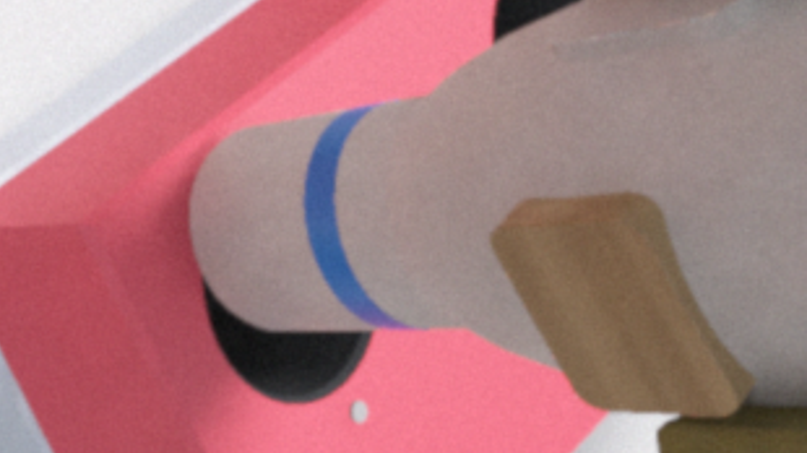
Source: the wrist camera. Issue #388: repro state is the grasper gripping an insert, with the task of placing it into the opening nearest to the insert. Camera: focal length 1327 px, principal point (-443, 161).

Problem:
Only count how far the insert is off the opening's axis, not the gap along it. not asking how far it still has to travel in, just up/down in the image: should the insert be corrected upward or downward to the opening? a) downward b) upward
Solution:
a
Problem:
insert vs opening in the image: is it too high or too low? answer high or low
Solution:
high
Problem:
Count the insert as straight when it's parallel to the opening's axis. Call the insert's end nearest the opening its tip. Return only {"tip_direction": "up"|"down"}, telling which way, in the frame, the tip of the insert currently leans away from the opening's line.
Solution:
{"tip_direction": "down"}
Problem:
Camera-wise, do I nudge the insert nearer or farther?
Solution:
farther
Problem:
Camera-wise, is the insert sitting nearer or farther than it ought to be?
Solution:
nearer
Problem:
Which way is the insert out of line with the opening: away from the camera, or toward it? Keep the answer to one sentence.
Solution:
It is out of line toward the camera.
